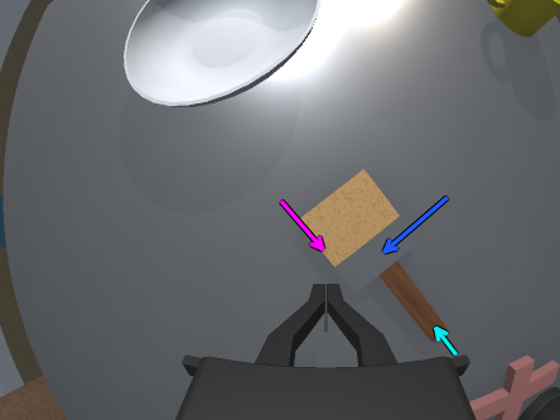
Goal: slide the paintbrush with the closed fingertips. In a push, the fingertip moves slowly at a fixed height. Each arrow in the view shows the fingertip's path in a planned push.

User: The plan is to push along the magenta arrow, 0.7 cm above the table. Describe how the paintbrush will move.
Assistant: It slides, and turns counterclockwise by about 15° (seen from above).
